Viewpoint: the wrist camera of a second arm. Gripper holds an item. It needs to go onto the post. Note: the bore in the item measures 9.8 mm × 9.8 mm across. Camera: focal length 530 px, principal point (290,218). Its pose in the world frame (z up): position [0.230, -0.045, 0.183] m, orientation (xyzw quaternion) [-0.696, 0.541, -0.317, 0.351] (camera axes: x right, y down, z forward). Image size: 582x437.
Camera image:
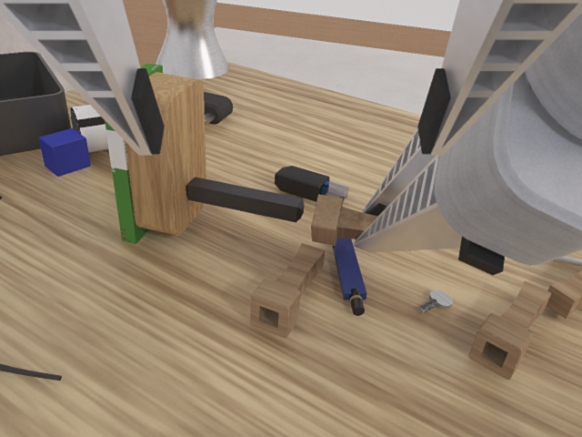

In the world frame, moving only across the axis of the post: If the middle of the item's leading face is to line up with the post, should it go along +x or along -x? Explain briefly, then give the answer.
Move toward the bottom of the picture ≈ -2.3 mm, along [-0.55, 0.03, -0.83]
Move to the far side ≈ -4.2 mm, along [0.83, -0.05, -0.55]
x: -2.3 × -0.55 + -4.2 × 0.83 = -2.2 mm
=> -x
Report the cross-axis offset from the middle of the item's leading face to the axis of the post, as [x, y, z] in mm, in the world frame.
[-2.2, 0.1, 4.2]
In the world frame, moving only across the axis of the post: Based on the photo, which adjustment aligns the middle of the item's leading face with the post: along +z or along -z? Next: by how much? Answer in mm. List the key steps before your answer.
Move toward the bottom of the picture ≈ -2.3 mm, along [-0.55, 0.03, -0.83]
Move to the far side ≈ -4.2 mm, along [0.83, -0.05, -0.55]
z: -2.3 × -0.83 + -4.2 × -0.55 = 4.2 mm
=> 4.2 mm +z
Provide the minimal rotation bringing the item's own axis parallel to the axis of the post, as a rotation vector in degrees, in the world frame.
[0, 0, -3]
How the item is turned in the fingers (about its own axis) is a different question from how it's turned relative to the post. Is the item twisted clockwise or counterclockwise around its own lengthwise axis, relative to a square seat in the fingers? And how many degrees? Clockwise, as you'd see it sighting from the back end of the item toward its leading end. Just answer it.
0°
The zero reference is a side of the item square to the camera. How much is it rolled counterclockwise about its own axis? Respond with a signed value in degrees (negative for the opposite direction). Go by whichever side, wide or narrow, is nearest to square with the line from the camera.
-27
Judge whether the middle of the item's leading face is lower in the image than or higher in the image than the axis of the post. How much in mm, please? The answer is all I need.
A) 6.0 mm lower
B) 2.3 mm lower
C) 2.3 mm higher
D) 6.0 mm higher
B
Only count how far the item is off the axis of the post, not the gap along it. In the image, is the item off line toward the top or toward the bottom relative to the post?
Toward the bottom
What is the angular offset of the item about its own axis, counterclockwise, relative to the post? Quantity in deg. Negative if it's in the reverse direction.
29
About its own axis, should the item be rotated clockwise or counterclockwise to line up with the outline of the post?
Clockwise
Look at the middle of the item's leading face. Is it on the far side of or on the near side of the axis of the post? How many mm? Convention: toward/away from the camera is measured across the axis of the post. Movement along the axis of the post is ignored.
Unclear from this view: somewhere between 2.0 mm to the near side and 11.0 mm to the far side. A closer look or another angle would help.
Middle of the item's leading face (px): (315,218)
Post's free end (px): (302,211)
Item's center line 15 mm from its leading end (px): (342,223)
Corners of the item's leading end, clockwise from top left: (318,193), (319,211), (311,242), (310,225)
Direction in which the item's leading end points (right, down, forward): [-0.97, -0.17, 0.16]
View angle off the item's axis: 84°
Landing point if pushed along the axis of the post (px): (303,215)
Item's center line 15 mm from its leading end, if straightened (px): (342,223)
